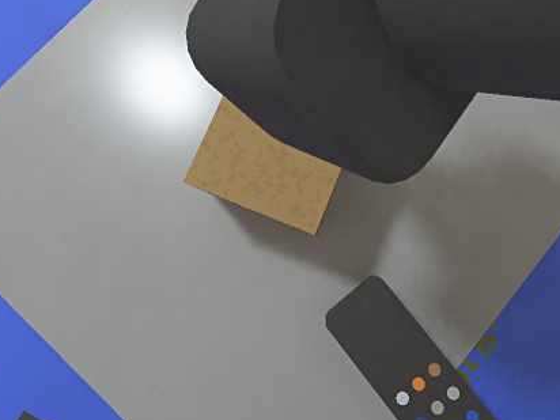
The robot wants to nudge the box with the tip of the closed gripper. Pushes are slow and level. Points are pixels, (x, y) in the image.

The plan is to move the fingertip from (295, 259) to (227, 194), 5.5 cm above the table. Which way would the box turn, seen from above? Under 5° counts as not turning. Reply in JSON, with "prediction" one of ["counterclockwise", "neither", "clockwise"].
{"prediction": "clockwise"}
